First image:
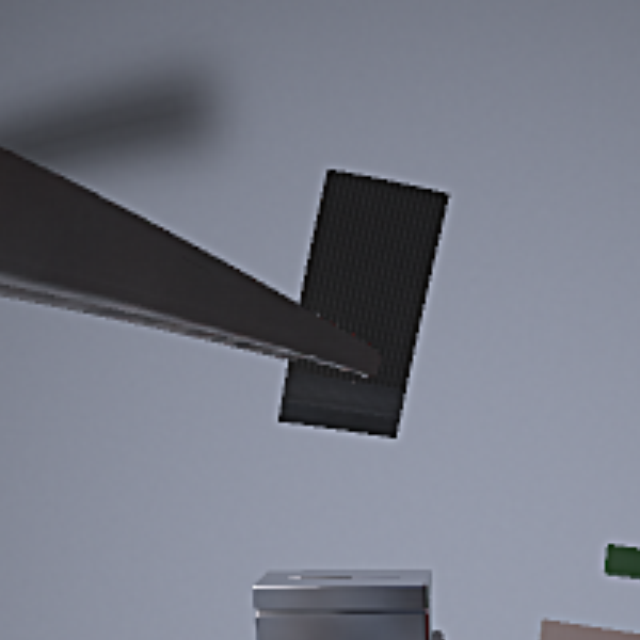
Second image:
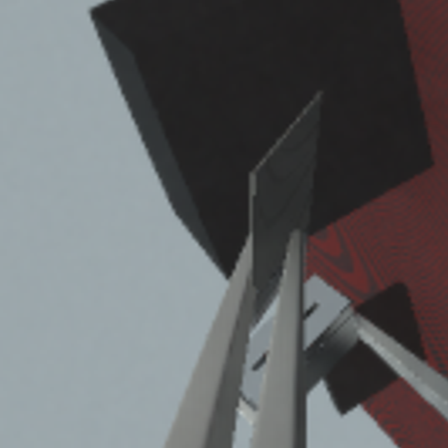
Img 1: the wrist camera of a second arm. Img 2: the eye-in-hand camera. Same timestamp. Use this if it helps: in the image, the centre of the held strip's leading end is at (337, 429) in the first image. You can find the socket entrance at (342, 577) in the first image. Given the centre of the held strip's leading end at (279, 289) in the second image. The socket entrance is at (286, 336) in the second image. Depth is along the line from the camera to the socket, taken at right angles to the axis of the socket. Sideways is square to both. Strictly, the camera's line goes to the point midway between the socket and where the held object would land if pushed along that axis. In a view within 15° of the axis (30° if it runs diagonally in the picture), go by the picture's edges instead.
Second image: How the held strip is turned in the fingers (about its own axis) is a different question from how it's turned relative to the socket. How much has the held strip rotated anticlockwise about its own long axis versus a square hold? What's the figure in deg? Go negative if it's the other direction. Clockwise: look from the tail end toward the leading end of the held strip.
-25

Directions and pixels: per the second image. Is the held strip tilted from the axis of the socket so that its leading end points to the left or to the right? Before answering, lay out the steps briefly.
Leading end at (279, 289)
50 mm back along its center line: (288, 131)
If it were straight, that would be at (228, 156)
The difference has a component of 65.5 px to the right
At about 5.71 px/mm, that's 65.5 / 5.71 = 11.5 mm
Its tail end leans asin(11.5 / 50) = 13° that way, so its leading end points to the left
Answer: left

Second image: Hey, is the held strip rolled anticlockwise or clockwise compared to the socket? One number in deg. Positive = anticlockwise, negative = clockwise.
15

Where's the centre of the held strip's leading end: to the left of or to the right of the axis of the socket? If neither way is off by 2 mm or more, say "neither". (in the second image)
right

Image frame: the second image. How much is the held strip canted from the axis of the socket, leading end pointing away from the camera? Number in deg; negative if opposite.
-2

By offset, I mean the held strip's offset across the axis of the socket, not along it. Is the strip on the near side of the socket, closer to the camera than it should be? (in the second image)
Yes

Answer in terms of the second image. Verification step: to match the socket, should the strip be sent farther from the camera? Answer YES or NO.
YES
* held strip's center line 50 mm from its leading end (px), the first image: (389, 181)
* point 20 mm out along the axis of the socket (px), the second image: (271, 302)
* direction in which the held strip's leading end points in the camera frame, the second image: [-0.17, 0.60, 0.78]
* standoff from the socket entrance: 31.5 mm
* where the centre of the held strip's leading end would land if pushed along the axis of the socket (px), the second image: (302, 344)
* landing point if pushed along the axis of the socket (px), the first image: (343, 583)

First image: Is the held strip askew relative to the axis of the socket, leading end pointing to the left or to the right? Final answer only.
left

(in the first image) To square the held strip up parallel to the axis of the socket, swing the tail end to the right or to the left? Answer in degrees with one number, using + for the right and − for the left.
-12
